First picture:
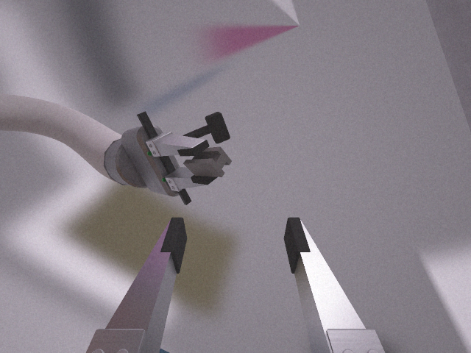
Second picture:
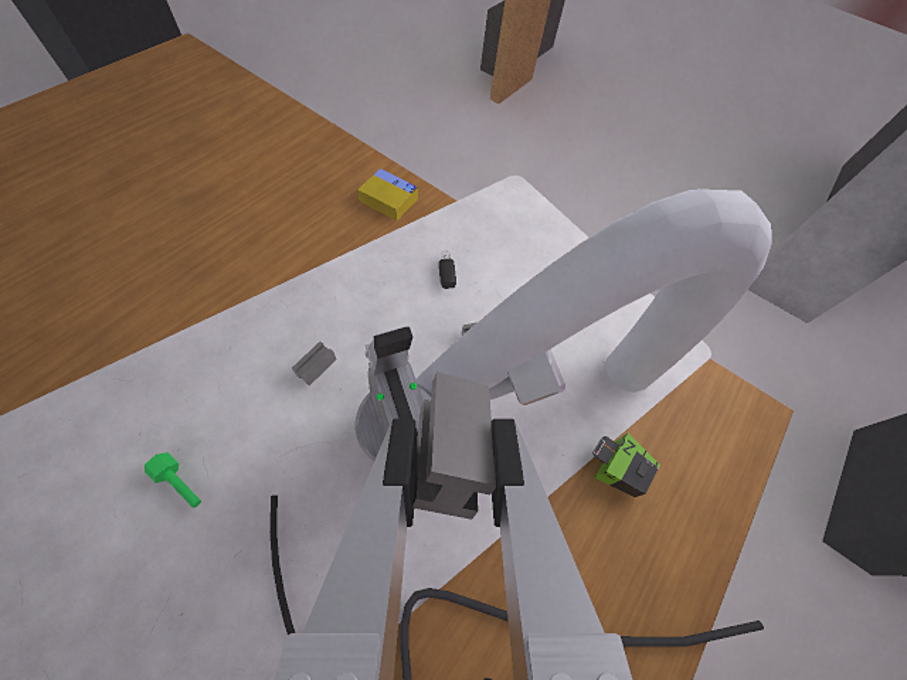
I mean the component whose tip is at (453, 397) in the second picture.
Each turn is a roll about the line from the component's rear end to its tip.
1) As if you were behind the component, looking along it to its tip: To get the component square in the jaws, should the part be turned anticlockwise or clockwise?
Anticlockwise
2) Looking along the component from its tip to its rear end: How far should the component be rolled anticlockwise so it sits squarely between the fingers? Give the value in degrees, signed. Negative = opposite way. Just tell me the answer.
-20
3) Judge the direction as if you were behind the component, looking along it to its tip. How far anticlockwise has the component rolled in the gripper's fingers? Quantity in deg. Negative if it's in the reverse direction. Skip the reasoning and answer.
-20
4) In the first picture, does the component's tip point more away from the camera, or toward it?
Toward
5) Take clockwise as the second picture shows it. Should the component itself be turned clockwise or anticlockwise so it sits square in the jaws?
Anticlockwise
